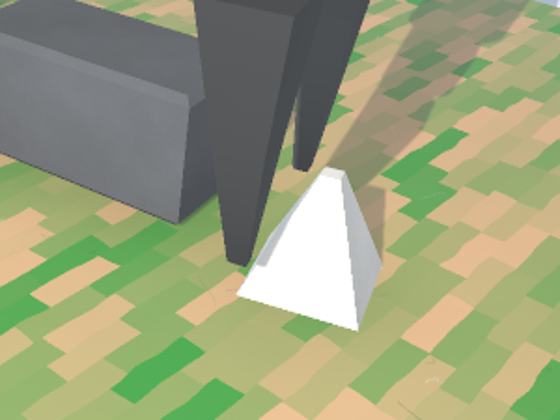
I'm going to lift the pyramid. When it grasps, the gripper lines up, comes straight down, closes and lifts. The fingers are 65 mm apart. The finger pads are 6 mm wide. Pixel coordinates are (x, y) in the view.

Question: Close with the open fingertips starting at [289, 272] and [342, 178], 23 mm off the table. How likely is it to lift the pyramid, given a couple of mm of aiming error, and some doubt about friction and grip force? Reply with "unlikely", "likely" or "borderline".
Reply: likely
